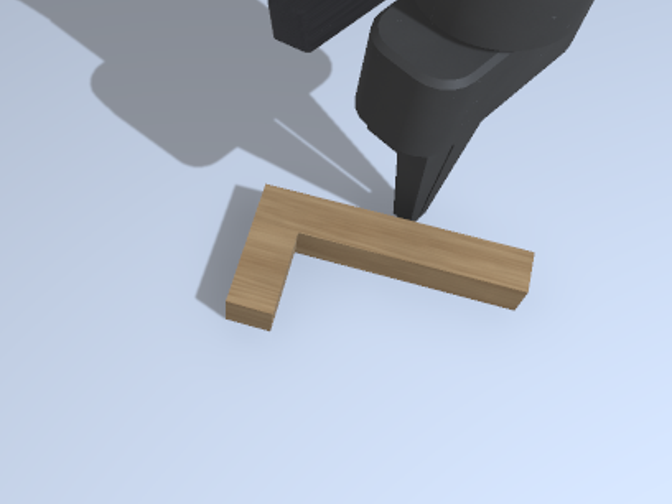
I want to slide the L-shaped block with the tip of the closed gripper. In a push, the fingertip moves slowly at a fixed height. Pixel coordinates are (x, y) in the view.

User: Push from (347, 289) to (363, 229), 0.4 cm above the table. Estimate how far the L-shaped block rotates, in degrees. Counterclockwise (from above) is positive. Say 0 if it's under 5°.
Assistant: 0
